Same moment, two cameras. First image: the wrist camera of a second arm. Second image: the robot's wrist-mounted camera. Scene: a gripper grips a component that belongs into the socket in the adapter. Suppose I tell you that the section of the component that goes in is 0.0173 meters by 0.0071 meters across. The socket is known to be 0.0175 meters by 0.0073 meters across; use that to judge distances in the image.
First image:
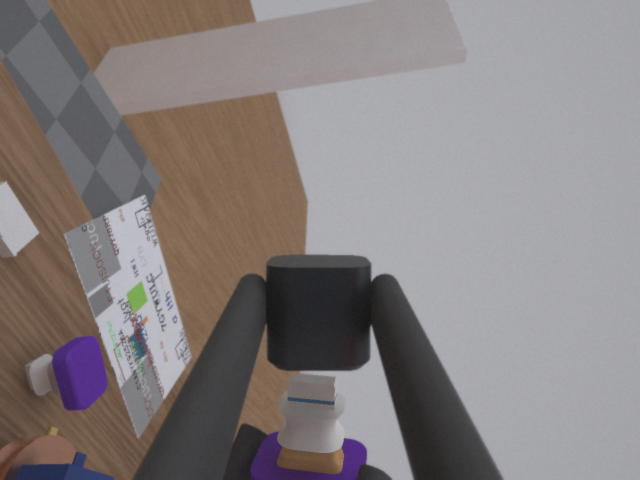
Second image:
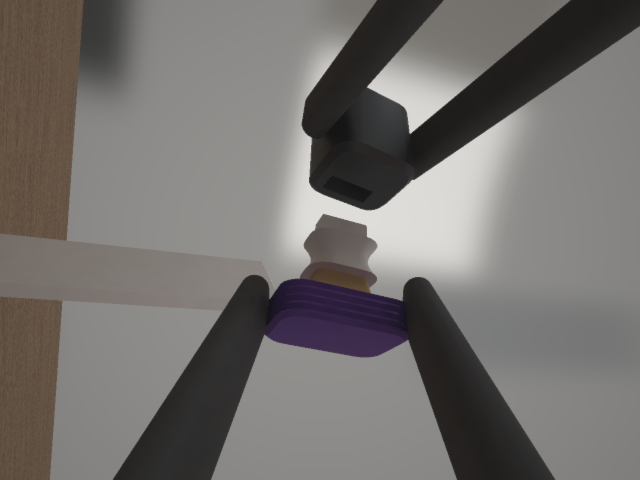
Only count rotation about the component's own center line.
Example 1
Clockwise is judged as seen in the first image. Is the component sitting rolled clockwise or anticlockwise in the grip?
anticlockwise
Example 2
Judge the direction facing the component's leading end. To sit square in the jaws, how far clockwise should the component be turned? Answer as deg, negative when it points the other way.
21
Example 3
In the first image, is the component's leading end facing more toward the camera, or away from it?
toward
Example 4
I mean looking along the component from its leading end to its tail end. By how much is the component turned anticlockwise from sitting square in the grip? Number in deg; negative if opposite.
21
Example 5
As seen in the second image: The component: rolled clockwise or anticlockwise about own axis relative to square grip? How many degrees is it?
clockwise, 21°
